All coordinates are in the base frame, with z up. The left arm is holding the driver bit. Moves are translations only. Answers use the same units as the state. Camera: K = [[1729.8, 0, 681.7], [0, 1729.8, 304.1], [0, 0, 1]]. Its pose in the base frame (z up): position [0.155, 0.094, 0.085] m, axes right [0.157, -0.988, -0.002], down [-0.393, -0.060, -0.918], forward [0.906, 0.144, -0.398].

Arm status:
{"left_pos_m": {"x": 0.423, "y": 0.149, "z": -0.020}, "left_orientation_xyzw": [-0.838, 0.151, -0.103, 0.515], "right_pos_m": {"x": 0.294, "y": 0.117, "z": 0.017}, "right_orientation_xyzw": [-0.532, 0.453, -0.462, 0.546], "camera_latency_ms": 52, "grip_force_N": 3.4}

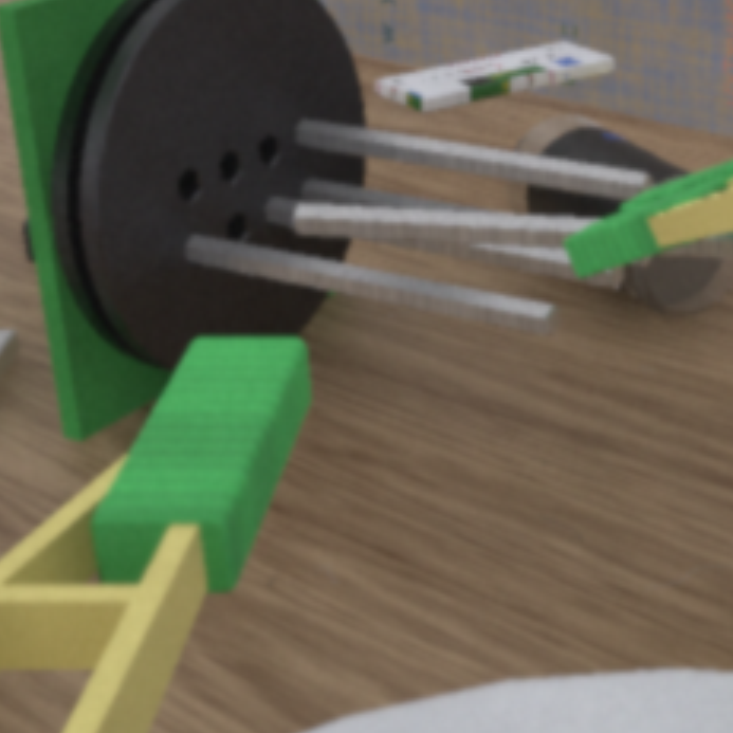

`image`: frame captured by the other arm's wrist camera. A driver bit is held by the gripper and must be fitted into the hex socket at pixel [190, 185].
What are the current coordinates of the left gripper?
{"x": 0.423, "y": 0.149, "z": -0.020}
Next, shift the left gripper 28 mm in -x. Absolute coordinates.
{"x": 0.395, "y": 0.149, "z": -0.020}
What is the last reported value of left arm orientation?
[-0.838, 0.151, -0.103, 0.515]
